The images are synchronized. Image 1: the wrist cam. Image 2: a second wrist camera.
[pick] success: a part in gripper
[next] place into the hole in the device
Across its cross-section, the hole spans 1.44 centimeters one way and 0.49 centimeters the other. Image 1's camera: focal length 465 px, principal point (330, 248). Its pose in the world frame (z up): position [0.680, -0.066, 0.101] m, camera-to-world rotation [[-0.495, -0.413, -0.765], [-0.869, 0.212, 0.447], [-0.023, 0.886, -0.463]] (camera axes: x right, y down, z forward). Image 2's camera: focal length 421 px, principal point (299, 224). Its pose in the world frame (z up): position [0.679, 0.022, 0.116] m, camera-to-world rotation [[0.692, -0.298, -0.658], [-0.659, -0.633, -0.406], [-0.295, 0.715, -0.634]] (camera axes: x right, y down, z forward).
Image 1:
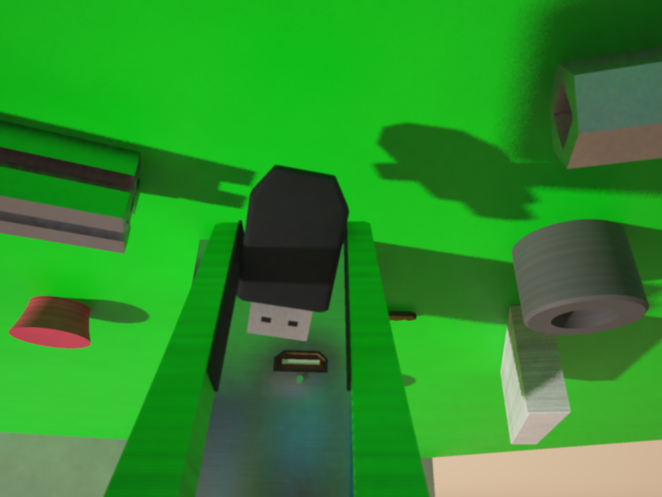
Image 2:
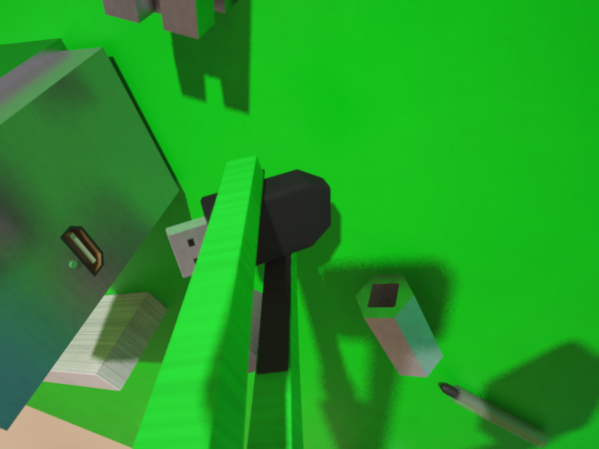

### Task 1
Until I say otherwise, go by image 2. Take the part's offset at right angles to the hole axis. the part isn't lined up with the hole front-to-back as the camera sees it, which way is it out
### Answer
forward, toward the camera

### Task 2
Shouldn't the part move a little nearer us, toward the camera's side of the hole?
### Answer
No

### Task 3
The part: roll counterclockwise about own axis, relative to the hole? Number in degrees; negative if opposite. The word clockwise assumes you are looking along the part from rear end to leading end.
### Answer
-2

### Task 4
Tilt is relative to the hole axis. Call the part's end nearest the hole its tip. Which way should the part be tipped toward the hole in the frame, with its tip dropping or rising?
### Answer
rising

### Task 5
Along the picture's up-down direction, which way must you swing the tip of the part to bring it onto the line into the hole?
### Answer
Upward

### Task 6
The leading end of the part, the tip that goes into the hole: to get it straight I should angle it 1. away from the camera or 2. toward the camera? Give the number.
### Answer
1

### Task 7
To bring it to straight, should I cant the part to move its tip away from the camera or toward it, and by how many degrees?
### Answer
Tip away from the camera, 34°
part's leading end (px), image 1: (277, 332)
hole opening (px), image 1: (300, 361)
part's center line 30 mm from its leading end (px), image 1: (298, 212)
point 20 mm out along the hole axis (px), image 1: (298, 342)
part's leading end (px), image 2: (173, 251)
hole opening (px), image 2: (85, 248)
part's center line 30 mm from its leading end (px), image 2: (294, 212)
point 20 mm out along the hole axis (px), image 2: (146, 256)
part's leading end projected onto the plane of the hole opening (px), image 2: (73, 240)
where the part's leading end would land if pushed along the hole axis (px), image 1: (285, 364)
